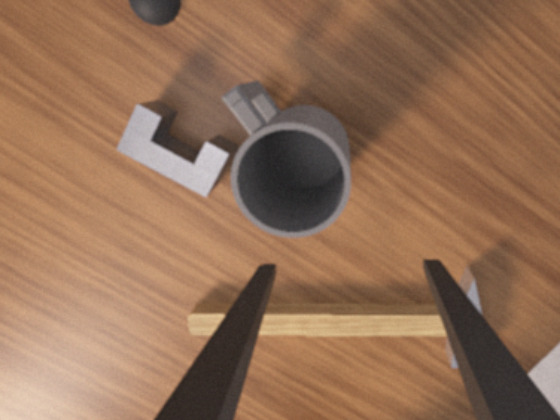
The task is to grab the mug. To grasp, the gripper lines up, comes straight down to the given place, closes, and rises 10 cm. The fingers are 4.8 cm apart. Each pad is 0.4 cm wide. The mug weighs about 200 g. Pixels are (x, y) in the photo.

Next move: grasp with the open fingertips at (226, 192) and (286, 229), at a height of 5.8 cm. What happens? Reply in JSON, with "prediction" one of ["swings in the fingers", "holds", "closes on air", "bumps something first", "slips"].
{"prediction": "closes on air"}
